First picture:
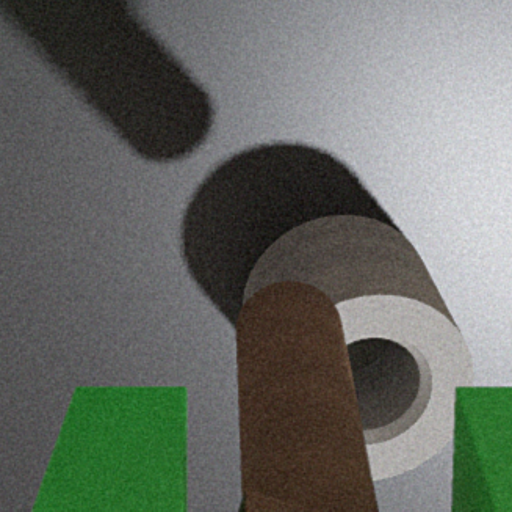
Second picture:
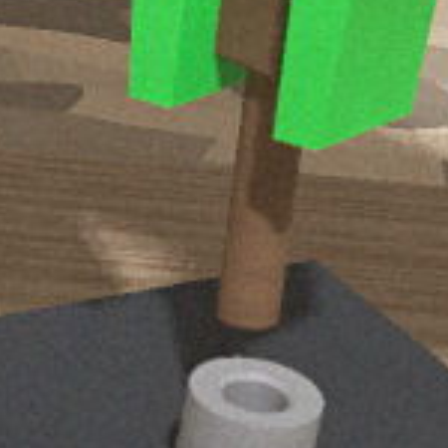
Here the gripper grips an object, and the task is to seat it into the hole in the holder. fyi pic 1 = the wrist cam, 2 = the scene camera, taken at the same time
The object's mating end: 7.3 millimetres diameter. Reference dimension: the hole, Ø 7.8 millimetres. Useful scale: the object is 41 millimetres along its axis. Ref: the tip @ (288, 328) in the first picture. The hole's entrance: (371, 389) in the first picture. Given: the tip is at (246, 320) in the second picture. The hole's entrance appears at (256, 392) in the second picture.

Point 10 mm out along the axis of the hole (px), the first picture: (405, 477)
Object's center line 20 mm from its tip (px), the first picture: (307, 492)
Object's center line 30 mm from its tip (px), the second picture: (279, 72)
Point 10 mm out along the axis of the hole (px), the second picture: (272, 316)
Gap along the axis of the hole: 3.6 mm
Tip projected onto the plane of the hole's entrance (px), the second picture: (241, 346)
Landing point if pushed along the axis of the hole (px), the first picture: (280, 301)
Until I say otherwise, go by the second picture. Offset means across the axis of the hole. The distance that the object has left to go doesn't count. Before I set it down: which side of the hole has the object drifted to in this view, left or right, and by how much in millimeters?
Left, 2.7 millimeters
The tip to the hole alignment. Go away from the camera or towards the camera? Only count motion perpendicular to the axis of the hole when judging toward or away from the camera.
Towards
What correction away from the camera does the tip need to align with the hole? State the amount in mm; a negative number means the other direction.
-10.0
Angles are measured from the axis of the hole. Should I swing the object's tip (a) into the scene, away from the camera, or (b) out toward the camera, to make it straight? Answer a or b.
a
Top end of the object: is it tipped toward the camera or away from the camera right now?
away
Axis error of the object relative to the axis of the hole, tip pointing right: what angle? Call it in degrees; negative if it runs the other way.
3.8
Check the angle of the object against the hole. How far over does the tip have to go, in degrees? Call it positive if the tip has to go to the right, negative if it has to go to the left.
-3.8°
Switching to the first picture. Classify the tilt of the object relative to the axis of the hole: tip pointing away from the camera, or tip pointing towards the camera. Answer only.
Away
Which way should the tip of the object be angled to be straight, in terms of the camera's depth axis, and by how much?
Toward the camera, 7.7°
